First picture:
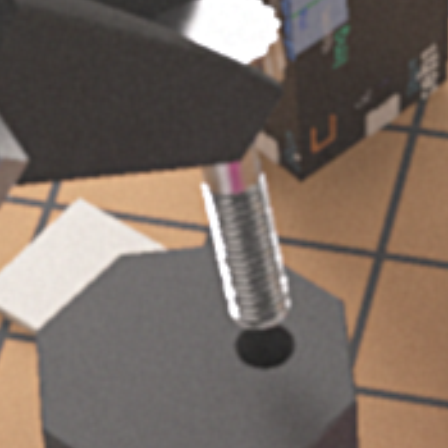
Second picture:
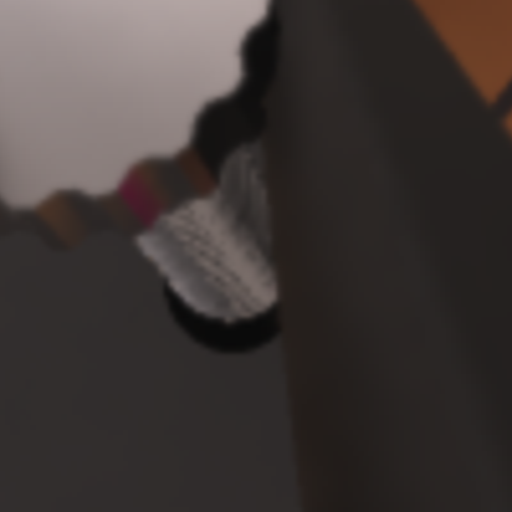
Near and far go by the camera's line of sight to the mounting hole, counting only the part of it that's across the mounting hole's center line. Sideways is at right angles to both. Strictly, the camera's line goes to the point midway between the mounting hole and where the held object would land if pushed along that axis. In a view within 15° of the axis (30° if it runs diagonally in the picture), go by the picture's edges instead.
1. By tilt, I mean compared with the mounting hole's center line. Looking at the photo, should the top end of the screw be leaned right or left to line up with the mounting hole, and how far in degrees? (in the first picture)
Right, 6°

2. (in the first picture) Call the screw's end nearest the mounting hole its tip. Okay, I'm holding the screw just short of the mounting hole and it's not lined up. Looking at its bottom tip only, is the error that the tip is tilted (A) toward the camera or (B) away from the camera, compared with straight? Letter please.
A

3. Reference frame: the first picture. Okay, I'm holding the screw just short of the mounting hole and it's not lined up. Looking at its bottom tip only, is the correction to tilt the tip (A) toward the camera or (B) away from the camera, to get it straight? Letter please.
B
